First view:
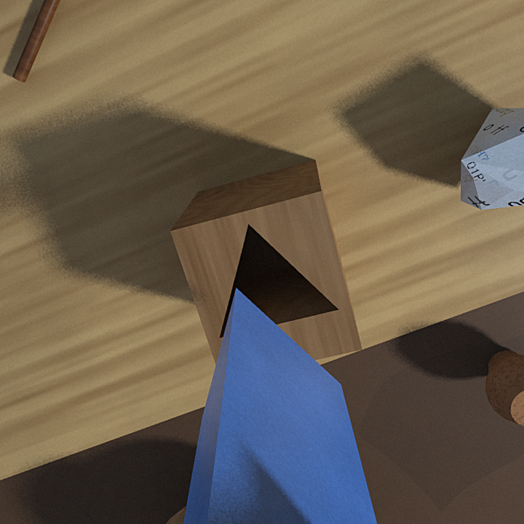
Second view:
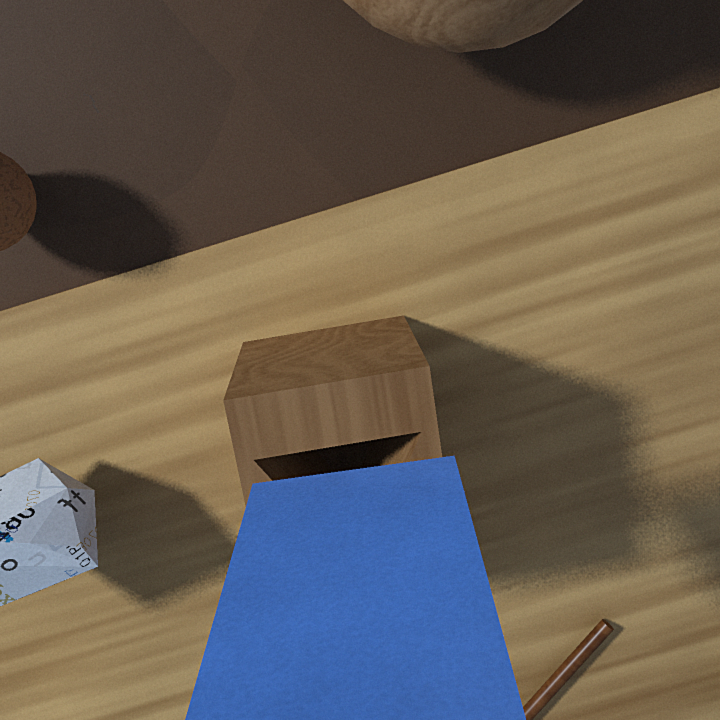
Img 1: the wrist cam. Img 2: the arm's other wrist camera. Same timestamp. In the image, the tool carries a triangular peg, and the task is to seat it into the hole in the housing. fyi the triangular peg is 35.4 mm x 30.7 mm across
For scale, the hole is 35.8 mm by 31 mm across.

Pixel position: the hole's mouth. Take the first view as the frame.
[268, 291]
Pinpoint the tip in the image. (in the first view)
[259, 362]
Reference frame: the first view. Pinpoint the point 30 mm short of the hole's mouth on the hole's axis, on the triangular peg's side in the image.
[263, 338]
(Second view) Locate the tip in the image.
[361, 519]
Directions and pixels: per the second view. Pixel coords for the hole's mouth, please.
[345, 490]
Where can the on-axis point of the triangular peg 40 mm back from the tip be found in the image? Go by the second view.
[362, 660]
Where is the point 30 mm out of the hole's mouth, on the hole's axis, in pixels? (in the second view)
[351, 558]
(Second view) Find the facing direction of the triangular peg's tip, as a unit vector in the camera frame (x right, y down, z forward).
[0.00, -0.29, 0.96]
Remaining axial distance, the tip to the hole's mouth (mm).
28.6 mm
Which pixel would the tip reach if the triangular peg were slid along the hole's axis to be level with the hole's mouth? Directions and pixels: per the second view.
[354, 459]
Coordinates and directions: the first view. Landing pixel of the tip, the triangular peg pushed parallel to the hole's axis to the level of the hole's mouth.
[265, 315]
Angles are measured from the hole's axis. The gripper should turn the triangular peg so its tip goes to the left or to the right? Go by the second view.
So the tip goes to the left.
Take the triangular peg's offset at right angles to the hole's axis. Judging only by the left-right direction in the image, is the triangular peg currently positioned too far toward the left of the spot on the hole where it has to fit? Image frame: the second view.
No
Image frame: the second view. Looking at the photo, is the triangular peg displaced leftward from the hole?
No
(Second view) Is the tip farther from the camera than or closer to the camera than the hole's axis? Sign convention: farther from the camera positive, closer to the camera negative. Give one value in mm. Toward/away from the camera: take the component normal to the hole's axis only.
-6.8
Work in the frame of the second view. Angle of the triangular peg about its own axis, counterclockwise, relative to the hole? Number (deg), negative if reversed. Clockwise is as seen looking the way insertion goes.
0
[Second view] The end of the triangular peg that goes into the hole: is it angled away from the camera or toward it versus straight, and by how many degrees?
Toward the camera, 2°
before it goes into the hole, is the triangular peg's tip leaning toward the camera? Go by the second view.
yes
